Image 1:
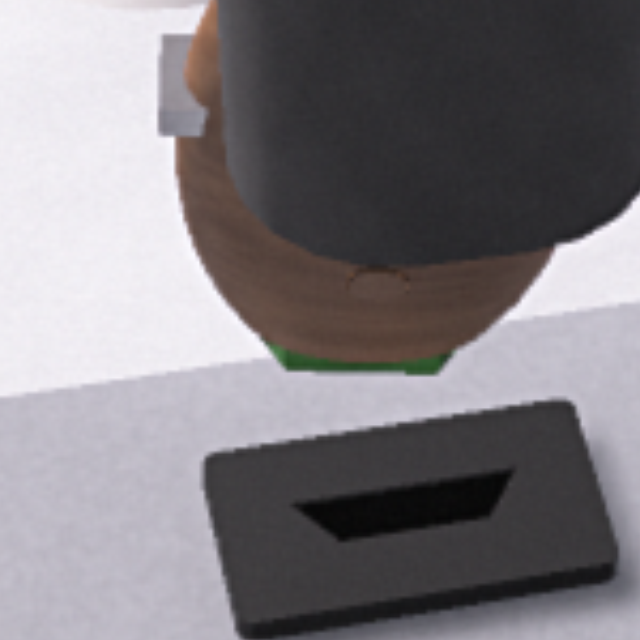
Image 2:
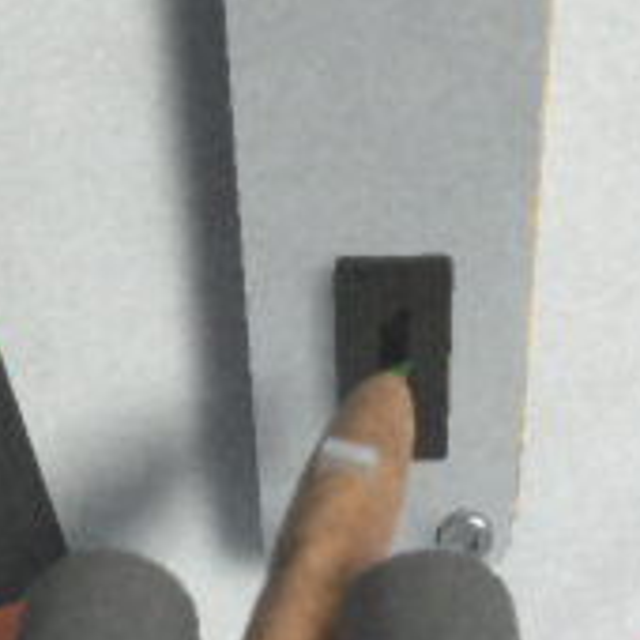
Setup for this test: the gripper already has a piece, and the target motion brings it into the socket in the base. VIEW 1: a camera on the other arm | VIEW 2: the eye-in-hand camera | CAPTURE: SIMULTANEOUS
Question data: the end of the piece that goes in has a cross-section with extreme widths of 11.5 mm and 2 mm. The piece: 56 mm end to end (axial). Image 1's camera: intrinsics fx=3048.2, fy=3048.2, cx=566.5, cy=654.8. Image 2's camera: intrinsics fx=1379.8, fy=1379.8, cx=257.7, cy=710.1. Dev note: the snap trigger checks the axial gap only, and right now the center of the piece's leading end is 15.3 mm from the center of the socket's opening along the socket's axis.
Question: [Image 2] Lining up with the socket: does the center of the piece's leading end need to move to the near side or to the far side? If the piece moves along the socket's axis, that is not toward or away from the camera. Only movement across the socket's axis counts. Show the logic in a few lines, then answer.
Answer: Image 2: tip at (388, 409), socket at (392, 367)
Image 1: tip at (361, 358), socket at (410, 507)
Let g be the gap along the axis, d the offset away from image 2's camera, and s the offset to the right in image 2
s ≈ 0.0 mm
In image 2 it looks 3.9 mm out along the axis: 0.45 g + 0.89 d = 3.9
In image 1 it looks -3.3 mm across the axis (right is positive): 0.98 d - 0.19 s = -3.3
Solving: g = 15.3 mm, d = -3.4 mm
Final answer: far side

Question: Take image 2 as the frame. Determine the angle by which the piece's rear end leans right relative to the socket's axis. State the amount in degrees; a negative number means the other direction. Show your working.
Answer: Tip at (388, 409)
30 mm back along its center line: (316, 583)
If it were straight, that would be at (370, 589)
The difference has a component of 53.7 px left
At about 12.24 px/mm, that's 53.7 / 12.24 = 4.4 mm
Its rear end leans asin(4.4 / 30) = 8° that way, so its tip points right
Final answer: -8

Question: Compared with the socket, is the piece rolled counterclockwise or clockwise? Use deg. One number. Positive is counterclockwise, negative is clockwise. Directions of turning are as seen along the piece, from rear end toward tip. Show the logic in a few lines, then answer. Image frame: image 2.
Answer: Across its tip, its midline runs from (379, 406) to (398, 411)
Matched to the socket, that would run from (379, 408) to (398, 409)
So it's rolled about 12° clockwise
Final answer: -12

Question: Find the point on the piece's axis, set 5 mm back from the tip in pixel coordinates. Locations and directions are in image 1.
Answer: (365, 313)

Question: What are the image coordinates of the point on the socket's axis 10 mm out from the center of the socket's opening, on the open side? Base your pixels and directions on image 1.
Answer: (417, 409)

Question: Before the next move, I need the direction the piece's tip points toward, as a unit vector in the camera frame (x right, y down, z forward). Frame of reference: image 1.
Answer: [-0.11, 0.38, 0.92]

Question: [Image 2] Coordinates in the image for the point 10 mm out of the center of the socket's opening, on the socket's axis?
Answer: (387, 413)

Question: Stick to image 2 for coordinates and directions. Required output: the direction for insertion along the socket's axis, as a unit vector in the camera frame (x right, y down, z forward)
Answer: [0.12, -0.65, 0.75]

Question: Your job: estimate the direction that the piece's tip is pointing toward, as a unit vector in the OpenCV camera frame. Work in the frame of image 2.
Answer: [0.26, -0.63, 0.73]

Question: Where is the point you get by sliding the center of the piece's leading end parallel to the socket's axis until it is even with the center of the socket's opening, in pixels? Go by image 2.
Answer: (395, 338)

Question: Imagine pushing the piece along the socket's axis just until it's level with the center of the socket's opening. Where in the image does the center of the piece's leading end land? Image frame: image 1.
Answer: (354, 511)
